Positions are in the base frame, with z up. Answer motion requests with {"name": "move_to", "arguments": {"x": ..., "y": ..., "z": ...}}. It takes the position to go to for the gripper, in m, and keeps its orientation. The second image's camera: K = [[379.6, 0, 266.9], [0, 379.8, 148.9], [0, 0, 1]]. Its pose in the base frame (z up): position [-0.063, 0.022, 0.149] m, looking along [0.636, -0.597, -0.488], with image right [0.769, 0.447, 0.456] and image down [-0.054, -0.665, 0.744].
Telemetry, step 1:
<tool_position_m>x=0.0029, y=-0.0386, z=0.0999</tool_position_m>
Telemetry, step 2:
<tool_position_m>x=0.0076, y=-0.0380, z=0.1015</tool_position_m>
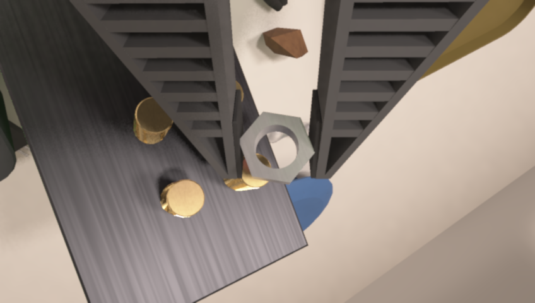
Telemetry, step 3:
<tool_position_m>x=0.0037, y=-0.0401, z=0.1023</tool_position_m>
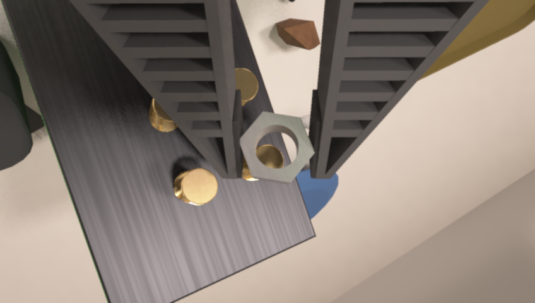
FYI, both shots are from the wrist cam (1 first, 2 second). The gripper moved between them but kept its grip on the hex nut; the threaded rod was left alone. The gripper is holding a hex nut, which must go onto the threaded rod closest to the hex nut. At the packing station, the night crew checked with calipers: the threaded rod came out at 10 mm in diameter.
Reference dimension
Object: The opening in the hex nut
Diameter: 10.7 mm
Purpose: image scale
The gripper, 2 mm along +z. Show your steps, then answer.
Now at x=0.0037, y=-0.0401, z=0.1023
Move by x=0.0000, y=0.0000, z=0.0020
x: 0.0037 + 0.0000 = 0.0037
y: -0.0401 + 0.0000 = -0.0401
z: 0.1023 + 0.0020 = 0.1043
Answer: {"name": "move_to", "arguments": {"x": 0.0037, "y": -0.0401, "z": 0.1043}}

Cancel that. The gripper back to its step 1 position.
{"name": "move_to", "arguments": {"x": 0.0029, "y": -0.0386, "z": 0.0999}}

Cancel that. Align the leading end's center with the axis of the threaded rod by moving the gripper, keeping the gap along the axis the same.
{"name": "move_to", "arguments": {"x": 0.0043, "y": -0.0411, "z": 0.1041}}
